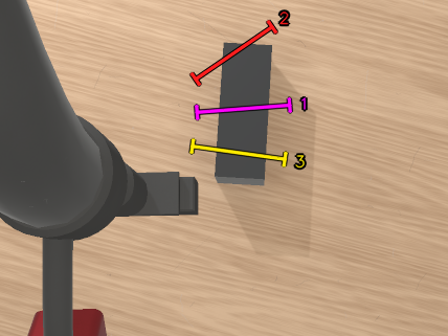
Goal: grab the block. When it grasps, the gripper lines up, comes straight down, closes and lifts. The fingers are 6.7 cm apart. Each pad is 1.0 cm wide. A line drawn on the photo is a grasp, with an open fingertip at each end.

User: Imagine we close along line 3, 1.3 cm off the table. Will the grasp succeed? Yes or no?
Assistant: Yes
